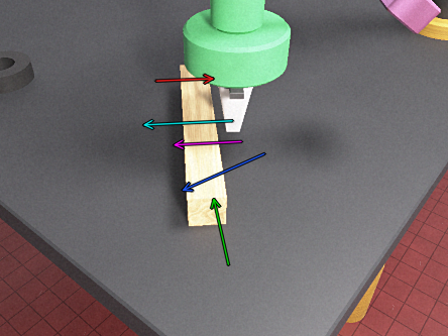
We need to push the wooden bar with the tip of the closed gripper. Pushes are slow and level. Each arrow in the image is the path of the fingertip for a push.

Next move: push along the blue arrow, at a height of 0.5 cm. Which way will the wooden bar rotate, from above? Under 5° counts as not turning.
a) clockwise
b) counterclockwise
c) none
a
